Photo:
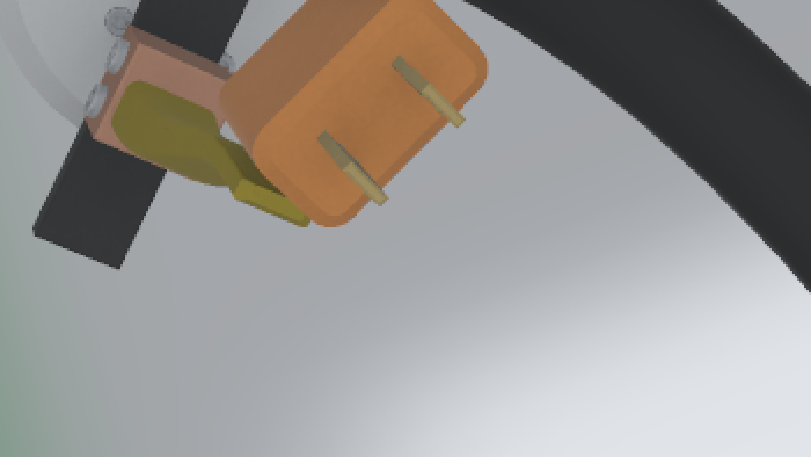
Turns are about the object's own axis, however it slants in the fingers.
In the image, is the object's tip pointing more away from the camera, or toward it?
Toward

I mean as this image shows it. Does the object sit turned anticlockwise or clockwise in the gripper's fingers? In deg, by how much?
Clockwise, 19.7 deg
